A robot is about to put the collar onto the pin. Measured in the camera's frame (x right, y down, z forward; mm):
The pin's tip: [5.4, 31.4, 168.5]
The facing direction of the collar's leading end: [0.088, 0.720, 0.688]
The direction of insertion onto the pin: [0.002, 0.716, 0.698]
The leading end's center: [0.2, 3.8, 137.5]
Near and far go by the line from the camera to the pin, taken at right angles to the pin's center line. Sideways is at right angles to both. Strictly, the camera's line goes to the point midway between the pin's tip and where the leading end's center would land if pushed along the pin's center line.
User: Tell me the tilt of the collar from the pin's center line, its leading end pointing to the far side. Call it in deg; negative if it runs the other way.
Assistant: 0
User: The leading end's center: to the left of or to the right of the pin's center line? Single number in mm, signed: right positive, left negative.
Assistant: -5.0
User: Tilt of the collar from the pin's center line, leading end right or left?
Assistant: Right
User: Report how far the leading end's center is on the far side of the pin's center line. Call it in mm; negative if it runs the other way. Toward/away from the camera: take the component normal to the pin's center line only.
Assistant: -3.0
